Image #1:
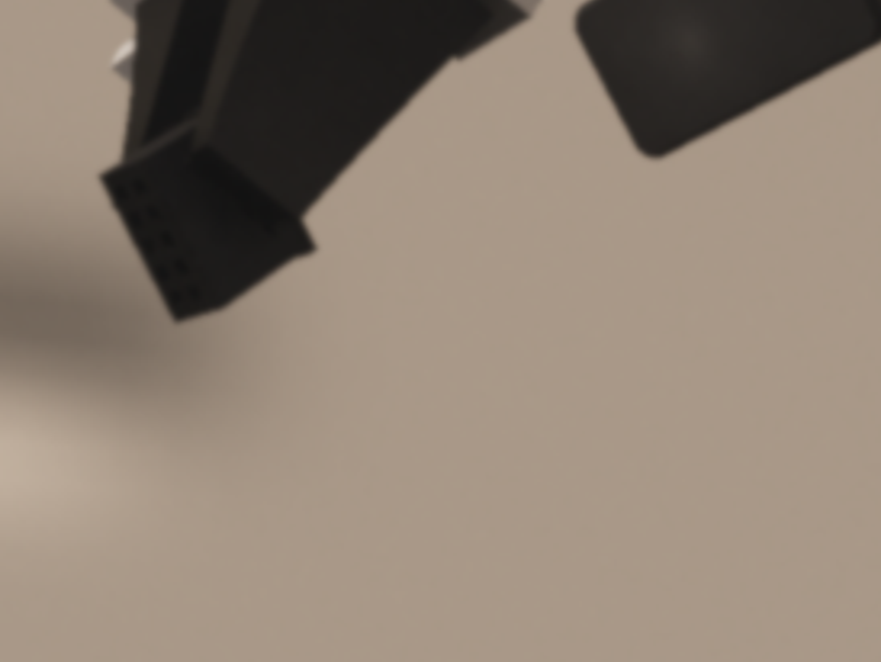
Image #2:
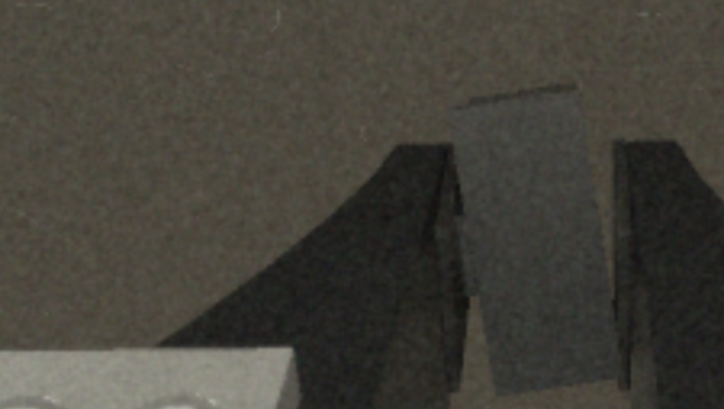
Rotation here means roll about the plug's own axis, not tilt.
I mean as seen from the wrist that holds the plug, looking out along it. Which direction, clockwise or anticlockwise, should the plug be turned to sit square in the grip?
Clockwise
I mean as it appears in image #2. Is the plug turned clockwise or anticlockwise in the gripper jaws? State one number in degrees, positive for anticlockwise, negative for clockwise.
8.3
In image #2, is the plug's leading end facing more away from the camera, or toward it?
Away
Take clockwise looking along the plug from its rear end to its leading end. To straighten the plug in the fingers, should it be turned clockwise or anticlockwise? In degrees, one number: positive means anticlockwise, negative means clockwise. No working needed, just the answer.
-8.3
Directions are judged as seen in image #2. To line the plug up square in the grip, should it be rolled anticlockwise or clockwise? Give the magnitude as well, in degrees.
Clockwise, 8.3°
